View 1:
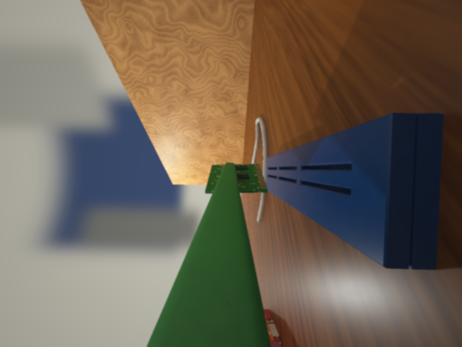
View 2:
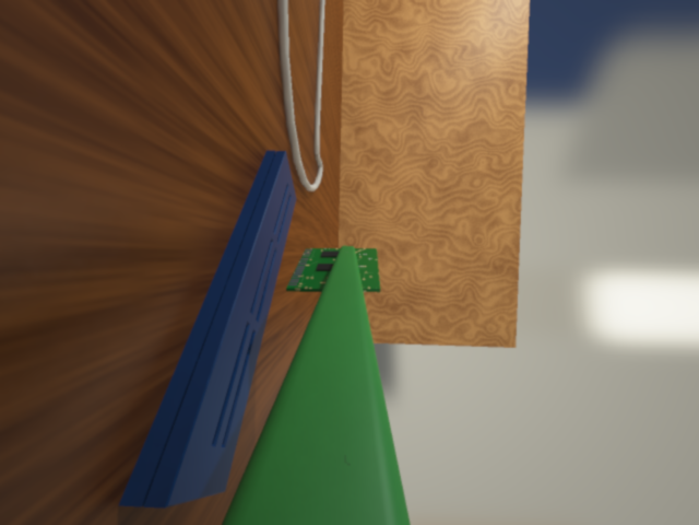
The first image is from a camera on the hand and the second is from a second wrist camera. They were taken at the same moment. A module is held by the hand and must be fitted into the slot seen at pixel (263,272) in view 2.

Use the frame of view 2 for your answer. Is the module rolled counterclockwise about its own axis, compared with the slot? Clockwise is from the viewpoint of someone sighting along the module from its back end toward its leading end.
no
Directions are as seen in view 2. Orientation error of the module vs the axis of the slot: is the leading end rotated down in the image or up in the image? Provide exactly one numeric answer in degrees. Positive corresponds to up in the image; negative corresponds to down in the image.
-1.3
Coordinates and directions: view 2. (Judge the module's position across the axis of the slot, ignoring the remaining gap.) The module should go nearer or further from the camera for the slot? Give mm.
Nearer, 4 mm.
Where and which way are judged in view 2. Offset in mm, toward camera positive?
-4 mm
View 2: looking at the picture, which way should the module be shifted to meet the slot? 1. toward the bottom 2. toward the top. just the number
1
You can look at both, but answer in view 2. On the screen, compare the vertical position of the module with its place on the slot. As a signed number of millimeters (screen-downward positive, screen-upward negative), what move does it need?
+3 mm
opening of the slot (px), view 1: (285, 179)
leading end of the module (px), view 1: (263, 176)
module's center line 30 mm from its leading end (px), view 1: (220, 176)
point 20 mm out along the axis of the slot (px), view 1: (256, 178)
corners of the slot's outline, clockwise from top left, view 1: (278, 176), (296, 179), (296, 183), (278, 179)
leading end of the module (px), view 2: (297, 267)
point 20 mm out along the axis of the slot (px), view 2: (306, 273)
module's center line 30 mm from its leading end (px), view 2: (361, 267)
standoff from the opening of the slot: 15 mm
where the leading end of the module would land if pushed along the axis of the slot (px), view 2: (266, 266)
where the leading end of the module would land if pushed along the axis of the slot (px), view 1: (283, 176)
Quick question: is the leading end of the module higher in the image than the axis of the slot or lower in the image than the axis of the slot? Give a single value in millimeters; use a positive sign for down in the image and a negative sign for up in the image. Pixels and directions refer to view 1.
-2
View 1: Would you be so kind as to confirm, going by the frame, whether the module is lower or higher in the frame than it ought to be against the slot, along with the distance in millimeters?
Higher, 2 mm
